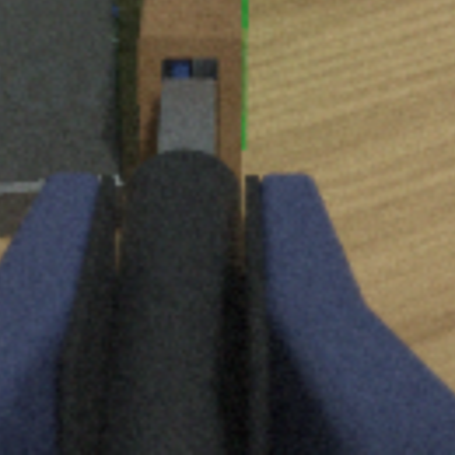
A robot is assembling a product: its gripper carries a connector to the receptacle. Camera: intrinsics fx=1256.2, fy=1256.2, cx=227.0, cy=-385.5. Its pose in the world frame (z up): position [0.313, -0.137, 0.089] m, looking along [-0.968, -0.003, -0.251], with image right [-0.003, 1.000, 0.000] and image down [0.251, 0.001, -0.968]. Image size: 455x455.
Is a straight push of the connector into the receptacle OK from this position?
Yes. It's lined up and straight, so guide it straight in.
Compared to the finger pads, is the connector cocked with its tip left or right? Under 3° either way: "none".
none
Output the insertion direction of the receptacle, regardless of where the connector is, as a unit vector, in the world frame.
[-1.00, 0.00, 0.00]
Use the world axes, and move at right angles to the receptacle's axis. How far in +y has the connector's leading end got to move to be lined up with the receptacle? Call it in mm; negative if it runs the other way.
0.1
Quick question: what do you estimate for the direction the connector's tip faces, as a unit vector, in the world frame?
[-1.00, 0.00, 0.00]
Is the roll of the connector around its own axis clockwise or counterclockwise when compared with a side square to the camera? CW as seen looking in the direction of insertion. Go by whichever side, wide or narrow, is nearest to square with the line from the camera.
Counterclockwise
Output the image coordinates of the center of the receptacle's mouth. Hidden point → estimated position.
(190, 119)
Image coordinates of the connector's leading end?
(189, 137)
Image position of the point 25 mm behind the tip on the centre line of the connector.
(178, 378)
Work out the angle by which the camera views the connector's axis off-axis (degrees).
37°
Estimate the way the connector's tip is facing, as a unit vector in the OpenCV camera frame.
[0.00, -0.25, 0.97]
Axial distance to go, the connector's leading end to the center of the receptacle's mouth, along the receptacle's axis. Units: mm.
2.4 mm
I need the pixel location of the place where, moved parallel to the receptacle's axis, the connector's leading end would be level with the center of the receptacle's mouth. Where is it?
(190, 119)
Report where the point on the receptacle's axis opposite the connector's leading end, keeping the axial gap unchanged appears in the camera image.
(190, 137)
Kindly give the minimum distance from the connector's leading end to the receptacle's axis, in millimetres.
0.1 mm
